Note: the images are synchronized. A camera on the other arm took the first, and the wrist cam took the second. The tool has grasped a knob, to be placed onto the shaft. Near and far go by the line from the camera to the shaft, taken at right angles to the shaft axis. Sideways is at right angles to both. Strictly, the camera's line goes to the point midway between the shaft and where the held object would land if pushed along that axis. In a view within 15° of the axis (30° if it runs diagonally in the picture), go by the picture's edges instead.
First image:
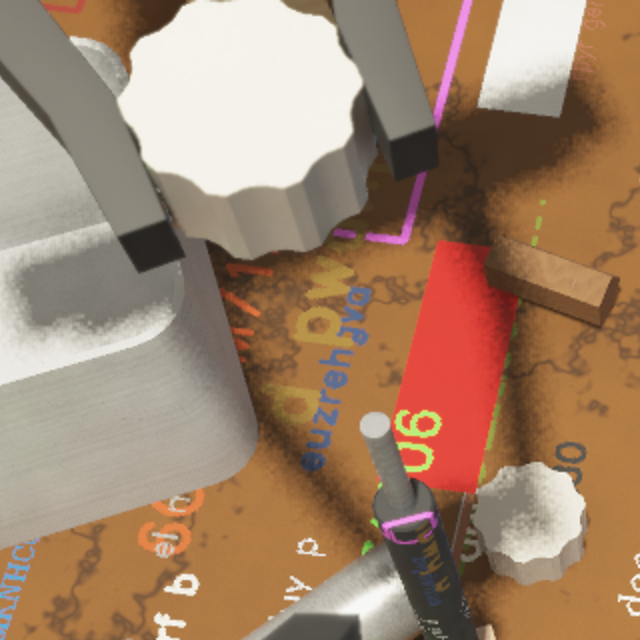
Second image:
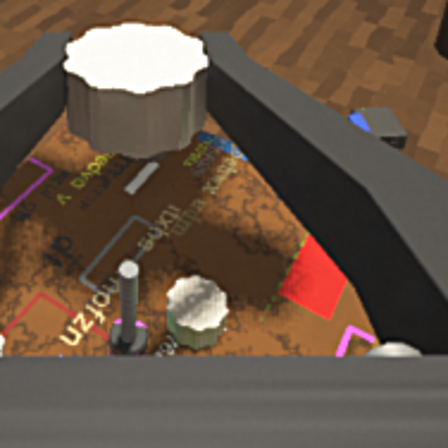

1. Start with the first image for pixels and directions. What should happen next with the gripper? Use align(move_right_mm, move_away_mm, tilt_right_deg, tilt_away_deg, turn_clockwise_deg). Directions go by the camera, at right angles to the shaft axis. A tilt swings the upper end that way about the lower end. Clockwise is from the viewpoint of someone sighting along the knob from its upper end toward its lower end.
align(1.9, -7.6, -1, 6, 0)
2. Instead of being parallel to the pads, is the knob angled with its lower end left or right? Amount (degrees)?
0 degrees
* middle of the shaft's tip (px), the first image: (374, 424)
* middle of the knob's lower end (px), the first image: (265, 162)
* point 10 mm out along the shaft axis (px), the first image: (364, 395)
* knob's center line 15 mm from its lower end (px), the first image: (241, 94)
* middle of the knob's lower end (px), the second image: (135, 116)
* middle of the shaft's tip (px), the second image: (128, 269)
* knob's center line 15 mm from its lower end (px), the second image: (135, 56)
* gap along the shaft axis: 62 mm
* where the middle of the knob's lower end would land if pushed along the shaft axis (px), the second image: (133, 293)
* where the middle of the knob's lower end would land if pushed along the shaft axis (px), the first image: (352, 393)
